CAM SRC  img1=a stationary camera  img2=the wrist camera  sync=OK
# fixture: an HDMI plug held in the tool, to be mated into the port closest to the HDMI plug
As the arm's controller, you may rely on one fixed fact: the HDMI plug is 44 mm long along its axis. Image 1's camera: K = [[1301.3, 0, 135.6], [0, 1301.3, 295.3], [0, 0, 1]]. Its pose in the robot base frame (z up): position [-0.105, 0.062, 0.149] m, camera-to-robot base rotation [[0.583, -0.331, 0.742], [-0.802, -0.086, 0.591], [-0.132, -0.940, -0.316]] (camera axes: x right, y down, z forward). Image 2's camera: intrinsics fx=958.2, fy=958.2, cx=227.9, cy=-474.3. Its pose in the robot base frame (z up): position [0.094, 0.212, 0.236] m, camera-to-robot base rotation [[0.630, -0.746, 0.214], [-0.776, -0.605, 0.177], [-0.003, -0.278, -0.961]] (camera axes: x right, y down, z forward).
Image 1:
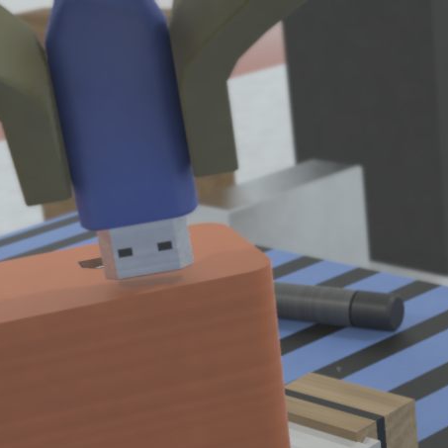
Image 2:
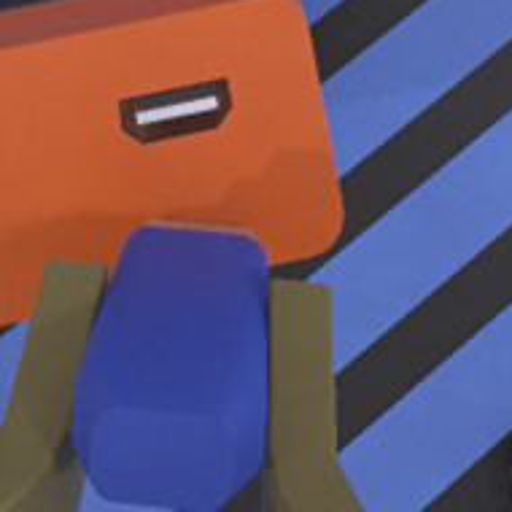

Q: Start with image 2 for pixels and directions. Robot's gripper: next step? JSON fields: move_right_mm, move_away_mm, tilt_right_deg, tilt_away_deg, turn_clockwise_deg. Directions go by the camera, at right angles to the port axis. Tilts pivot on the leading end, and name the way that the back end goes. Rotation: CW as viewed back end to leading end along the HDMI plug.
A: {"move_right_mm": -5.1, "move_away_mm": -14.2, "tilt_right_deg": 3, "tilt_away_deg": 0, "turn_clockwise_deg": -14}
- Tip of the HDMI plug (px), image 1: [149, 271]
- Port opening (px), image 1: [125, 257]
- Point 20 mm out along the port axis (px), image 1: [109, 141]
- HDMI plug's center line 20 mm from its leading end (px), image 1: [127, 146]
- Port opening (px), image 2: [176, 112]
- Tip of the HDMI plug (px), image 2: [199, 242]
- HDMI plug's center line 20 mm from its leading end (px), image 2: [185, 320]
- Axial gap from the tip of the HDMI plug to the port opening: 1.7 mm
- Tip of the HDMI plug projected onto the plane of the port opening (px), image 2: [199, 236]
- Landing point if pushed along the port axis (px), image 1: [151, 281]
